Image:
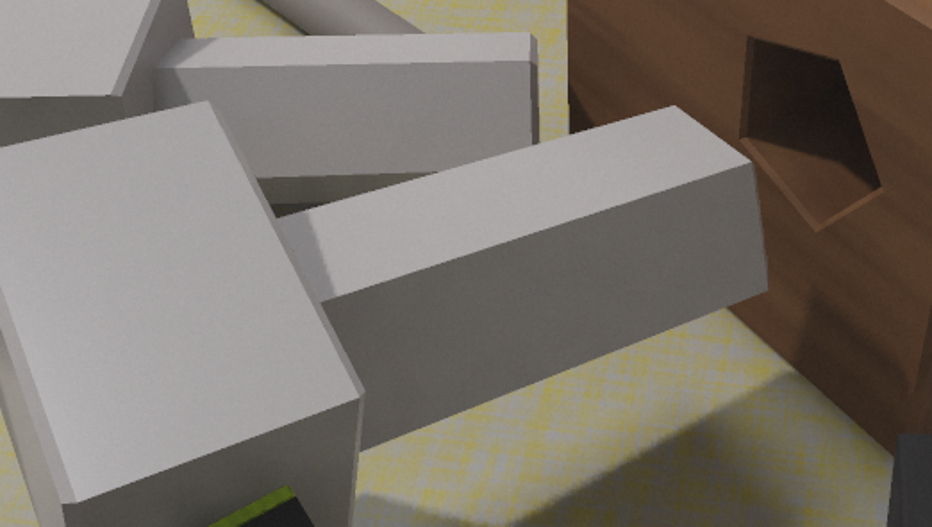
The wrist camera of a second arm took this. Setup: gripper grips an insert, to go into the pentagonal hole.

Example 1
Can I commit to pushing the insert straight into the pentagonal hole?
Not yet. Swing the insert's tail end 7° down in the image, pivoting on its tip. Roll it 12° counterclockwise, as seen from its tail end. Shift the insert 3.8 mm up in the image and 4.1 mm towards the camera. Then push it straight in.
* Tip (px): (714, 207)
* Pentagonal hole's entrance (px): (802, 132)
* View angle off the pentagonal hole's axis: 55°
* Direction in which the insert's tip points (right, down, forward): [0.80, -0.23, 0.55]
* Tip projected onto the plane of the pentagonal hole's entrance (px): (799, 165)
